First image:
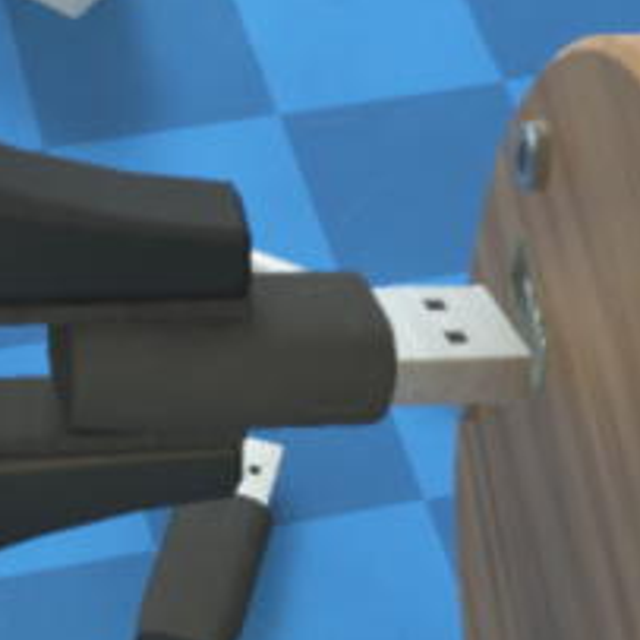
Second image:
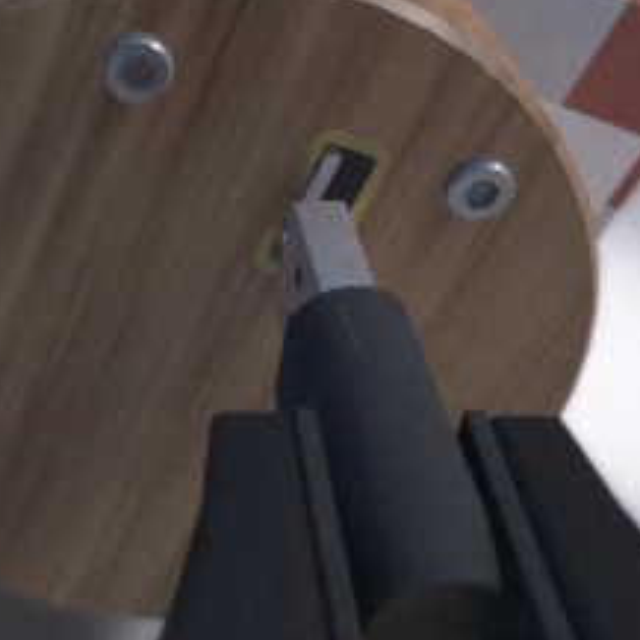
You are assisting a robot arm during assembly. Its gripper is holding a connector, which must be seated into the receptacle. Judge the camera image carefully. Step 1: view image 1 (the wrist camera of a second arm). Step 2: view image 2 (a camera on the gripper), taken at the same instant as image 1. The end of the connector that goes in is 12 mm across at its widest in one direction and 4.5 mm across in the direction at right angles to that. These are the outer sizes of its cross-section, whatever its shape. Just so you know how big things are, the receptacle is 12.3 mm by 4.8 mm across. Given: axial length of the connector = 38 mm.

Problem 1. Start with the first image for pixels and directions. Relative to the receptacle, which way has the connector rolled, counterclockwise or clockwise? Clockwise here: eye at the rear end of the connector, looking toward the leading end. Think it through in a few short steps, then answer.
Across its leading end, its midline runs from (497, 366) to (509, 319)
Matched to the receptacle, that would run from (495, 360) to (512, 325)
So it's rolled about 19° counterclockwise
=> Counterclockwise

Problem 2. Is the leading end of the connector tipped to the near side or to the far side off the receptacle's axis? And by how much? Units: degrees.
Far side, 9°

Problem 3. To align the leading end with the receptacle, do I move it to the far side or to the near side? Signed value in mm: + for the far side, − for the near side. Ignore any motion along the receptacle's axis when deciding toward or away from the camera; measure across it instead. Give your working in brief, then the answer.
The first image: leading end at (503, 342), receptacle at (528, 313)
The second image: leading end at (307, 255), receptacle at (320, 211)
Let g be the gap along the axis, d the offset away from the first image's camera, and s the offset downward in the first image
s ≈ 2.4 mm
In the first image it looks 2.1 mm out along the axis: 0.96 g + 0.27 d = 2.1
In the second image it looks 3.4 mm out along the axis: 0.52 g - 0.84 d + 0.16 s = 3.4
Solving: g = 2.7 mm, d = -1.9 mm
=> 1.9
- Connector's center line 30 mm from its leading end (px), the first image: (156, 352)
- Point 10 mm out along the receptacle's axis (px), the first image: (412, 317)
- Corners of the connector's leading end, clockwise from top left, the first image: (484, 284), (535, 356), (523, 404), (473, 330)
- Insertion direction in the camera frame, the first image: [1.00, -0.05, 0.06]
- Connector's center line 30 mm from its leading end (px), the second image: (396, 540)
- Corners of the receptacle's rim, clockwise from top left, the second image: (327, 141), (379, 159), (313, 275), (264, 259)
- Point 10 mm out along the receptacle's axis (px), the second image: (337, 274)
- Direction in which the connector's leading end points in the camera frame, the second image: [-0.08, -0.72, 0.69]
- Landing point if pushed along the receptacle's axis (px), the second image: (303, 239)
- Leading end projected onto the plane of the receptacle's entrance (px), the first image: (534, 341)

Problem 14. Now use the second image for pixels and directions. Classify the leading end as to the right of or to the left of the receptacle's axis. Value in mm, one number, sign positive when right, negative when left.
-1.9

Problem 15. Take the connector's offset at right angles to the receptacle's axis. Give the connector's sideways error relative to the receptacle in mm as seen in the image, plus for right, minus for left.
-1.9 mm
